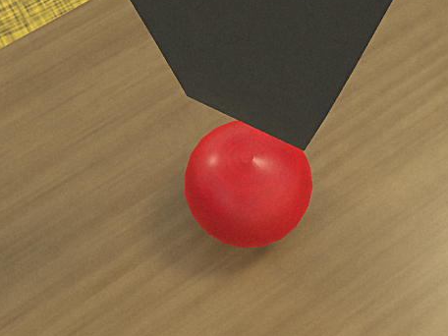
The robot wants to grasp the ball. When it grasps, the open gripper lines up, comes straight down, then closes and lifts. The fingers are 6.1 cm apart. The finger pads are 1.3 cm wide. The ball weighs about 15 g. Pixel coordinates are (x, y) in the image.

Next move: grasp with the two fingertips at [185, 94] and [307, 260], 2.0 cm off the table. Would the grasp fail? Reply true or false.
false
